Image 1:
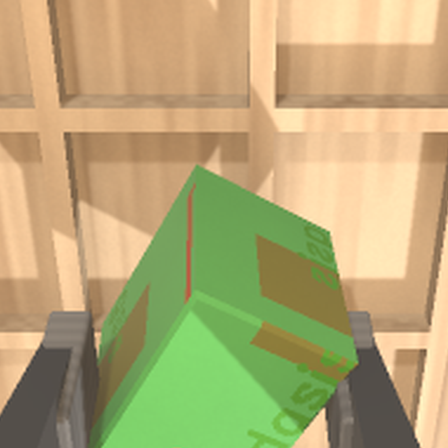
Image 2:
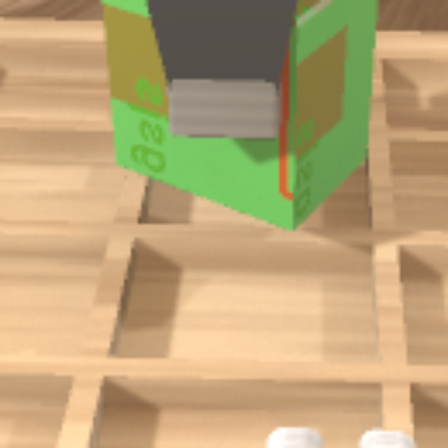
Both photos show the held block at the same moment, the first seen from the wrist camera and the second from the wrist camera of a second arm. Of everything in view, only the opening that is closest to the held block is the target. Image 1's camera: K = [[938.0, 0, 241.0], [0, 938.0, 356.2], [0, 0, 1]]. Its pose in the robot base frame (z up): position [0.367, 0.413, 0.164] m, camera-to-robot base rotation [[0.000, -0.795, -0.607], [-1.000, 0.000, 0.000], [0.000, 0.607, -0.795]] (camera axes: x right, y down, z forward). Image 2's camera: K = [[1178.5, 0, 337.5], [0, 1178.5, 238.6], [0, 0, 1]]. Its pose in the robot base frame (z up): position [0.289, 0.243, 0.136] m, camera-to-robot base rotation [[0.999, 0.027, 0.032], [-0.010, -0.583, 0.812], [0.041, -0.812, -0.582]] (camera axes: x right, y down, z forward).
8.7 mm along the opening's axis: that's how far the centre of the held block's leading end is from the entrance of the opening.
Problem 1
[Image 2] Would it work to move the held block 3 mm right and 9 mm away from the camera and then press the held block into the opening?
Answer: No. Roll the held block 30 degrees counterclockwise, as seen from its rear end. Then make that move, and push it straight in.
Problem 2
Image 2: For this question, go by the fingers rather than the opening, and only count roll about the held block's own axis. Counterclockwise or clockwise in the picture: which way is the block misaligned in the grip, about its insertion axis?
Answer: clockwise
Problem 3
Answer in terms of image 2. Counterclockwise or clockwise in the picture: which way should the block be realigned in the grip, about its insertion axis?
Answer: counterclockwise
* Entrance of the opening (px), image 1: (162, 239)
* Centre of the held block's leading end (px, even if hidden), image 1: (212, 276)
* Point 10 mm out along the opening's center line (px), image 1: (158, 268)
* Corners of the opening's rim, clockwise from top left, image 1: (63, 132), (249, 132), (248, 331), (87, 331)
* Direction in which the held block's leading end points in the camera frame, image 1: [-0.03, -0.60, 0.80]
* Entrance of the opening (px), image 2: (259, 178)
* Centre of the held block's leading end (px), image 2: (243, 164)
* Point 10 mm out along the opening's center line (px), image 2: (259, 131)
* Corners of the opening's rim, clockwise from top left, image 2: (157, 132), (367, 138), (372, 229), (137, 223)
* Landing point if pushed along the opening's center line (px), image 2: (243, 205)
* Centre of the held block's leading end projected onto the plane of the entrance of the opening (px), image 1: (213, 251)
